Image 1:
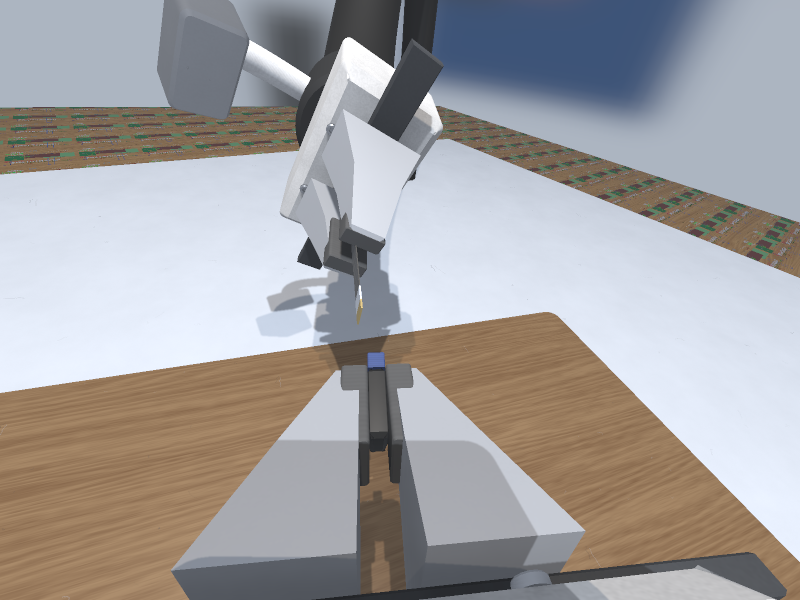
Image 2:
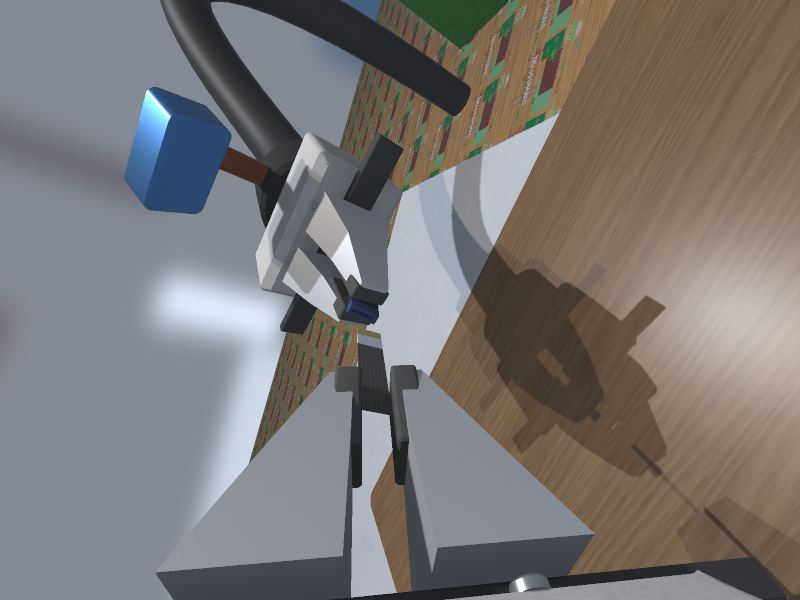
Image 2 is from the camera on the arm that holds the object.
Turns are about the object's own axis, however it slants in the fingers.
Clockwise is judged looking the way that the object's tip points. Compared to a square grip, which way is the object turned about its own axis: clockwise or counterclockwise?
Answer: clockwise

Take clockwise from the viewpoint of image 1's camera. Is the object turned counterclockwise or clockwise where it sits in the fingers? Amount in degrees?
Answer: counterclockwise, 19°

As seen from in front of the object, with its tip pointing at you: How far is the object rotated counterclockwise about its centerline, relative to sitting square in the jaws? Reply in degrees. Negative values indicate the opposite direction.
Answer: +19

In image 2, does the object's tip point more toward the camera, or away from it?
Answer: away
